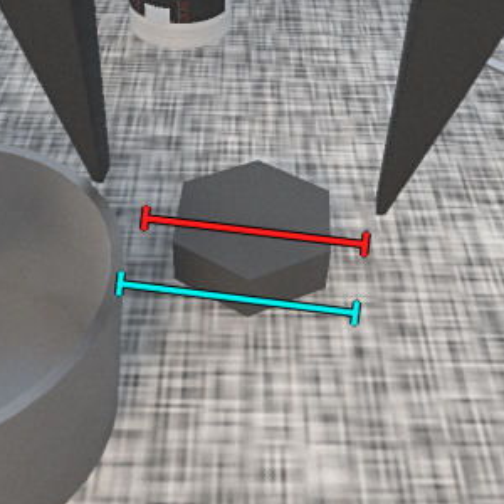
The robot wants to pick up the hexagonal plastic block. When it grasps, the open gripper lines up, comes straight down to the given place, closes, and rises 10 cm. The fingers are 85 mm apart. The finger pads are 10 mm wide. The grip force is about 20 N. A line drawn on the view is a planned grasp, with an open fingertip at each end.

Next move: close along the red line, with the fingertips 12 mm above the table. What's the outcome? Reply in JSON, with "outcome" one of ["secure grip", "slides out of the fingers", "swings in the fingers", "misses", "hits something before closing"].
{"outcome": "secure grip"}
